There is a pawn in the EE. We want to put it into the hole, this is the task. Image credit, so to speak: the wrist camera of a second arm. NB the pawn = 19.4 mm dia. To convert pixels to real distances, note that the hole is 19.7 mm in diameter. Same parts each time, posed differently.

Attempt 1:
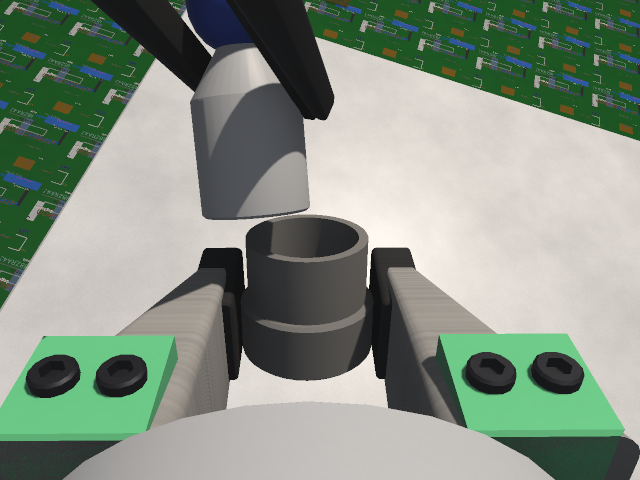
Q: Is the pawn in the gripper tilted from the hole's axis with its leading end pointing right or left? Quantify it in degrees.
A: right, 4 degrees
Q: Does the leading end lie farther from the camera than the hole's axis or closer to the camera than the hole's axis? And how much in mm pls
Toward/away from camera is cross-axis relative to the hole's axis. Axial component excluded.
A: closer, 2 mm
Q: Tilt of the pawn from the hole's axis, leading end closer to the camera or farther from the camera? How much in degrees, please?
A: closer, 15 degrees
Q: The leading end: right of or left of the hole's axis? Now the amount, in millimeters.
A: left, 9 mm

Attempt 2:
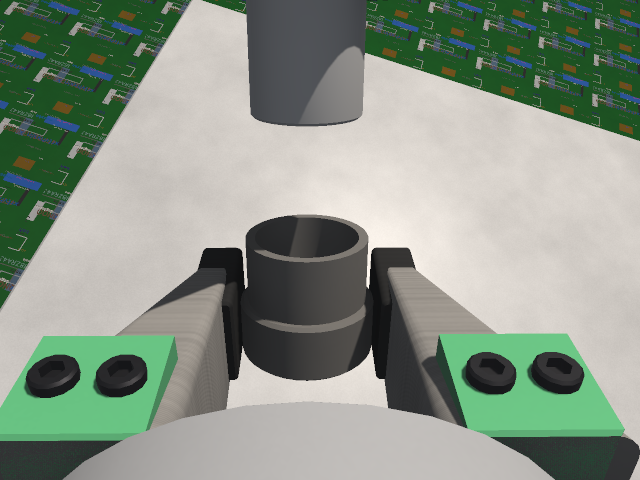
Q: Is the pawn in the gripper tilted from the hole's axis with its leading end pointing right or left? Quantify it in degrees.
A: 0 degrees
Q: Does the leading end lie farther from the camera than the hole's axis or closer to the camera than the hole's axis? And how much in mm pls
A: 0 mm
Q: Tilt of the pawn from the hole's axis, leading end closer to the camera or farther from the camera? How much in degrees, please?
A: 0 degrees
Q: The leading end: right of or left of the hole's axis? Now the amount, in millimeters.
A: 0 mm

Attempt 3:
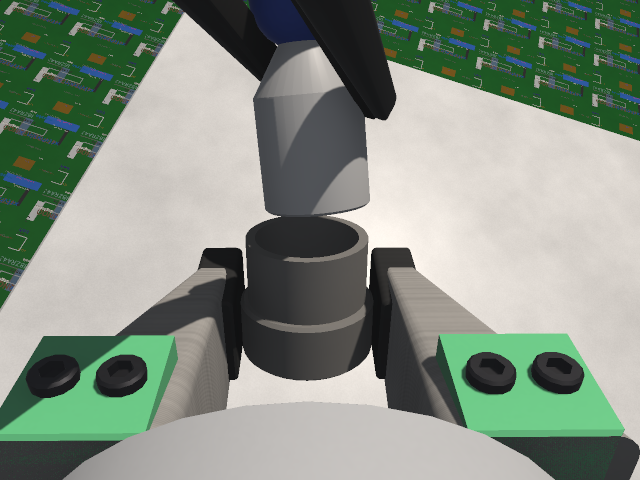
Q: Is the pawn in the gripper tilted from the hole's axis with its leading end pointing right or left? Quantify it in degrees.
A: right, 5 degrees
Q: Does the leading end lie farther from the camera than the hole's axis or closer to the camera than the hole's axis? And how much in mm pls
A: 0 mm
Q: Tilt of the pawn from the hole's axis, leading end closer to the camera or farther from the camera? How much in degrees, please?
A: closer, 9 degrees
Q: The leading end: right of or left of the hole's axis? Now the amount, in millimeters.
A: right, 2 mm

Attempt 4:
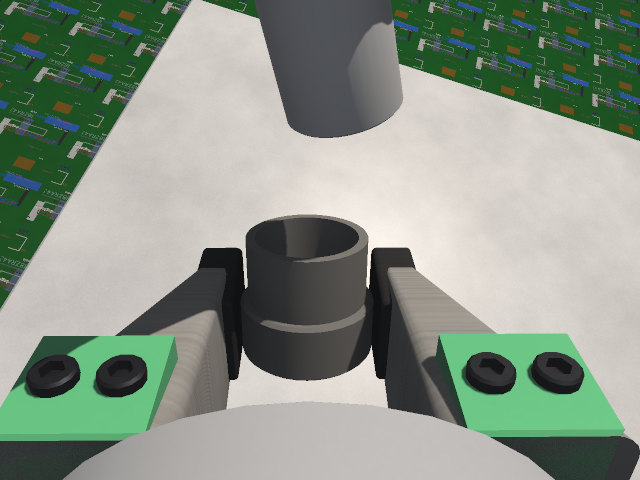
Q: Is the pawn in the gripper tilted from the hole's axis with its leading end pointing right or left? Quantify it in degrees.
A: right, 12 degrees
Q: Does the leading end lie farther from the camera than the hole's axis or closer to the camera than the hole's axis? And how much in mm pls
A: closer, 4 mm
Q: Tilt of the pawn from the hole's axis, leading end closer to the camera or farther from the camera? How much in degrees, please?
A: farther, 16 degrees
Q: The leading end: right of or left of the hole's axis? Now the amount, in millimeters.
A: right, 6 mm

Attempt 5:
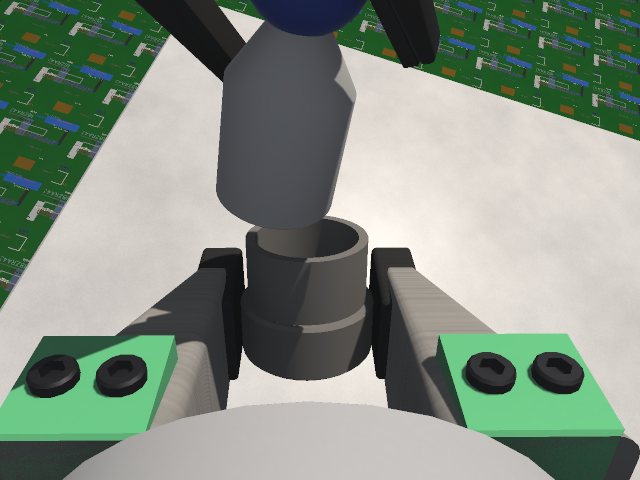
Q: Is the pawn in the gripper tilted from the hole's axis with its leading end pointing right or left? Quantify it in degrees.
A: left, 9 degrees
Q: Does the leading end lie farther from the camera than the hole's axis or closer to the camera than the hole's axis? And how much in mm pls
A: closer, 9 mm
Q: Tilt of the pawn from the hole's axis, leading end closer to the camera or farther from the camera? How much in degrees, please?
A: farther, 17 degrees
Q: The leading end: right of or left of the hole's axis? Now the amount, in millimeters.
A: left, 6 mm
